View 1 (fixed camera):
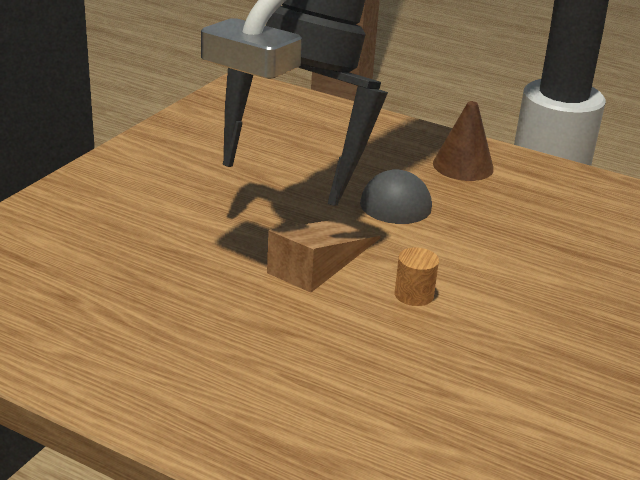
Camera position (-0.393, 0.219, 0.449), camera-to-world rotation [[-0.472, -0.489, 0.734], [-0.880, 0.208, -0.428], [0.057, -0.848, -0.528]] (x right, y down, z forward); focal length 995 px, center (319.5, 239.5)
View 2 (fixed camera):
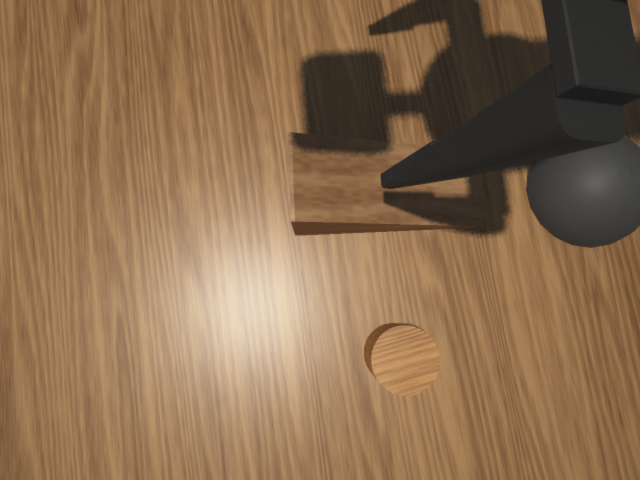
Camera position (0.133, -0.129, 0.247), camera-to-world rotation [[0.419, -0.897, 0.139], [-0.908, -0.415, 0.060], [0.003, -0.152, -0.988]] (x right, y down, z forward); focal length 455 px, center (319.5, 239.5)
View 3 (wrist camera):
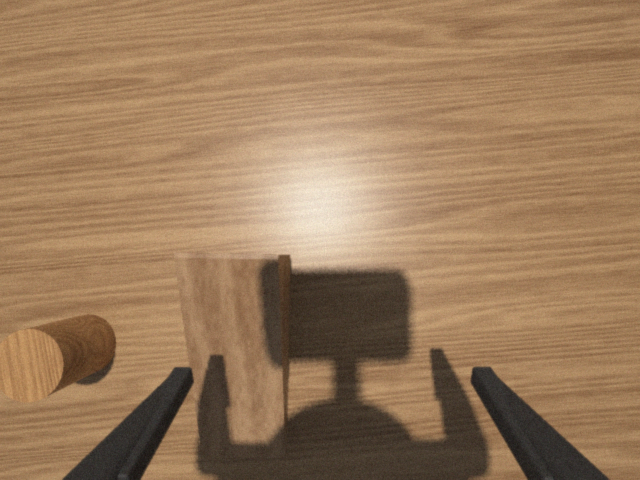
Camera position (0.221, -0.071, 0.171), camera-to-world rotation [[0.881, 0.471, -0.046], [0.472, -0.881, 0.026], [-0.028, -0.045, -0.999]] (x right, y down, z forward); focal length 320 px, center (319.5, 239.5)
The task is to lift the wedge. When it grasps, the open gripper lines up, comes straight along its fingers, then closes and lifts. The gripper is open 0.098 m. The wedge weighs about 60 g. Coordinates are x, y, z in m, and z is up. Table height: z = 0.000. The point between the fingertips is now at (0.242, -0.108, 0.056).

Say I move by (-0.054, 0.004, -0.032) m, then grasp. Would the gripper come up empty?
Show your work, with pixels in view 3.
Open fingertips: (127, 284) and (338, 282)
Their height above the table: 0.024 m
Way in: clear.
The fingers overlap it by 0.011 m from their tips.
Width at the pads: 0.042 m
Once gripped, the pads press on it head-on.
Weight: about 60 g
Center of mass: (241, 329)
The pads can hold that.
Answer: No

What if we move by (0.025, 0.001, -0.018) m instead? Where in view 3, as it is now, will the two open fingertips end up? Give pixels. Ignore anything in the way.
(265, 386) and (508, 386)

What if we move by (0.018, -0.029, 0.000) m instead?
(198, 473) and (480, 475)

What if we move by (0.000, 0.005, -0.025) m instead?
(223, 342) and (450, 341)

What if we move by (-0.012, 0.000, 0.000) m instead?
(165, 358) and (440, 358)

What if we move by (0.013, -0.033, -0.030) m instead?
(210, 429) and (431, 430)

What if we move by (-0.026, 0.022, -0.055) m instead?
(214, 276) and (399, 274)
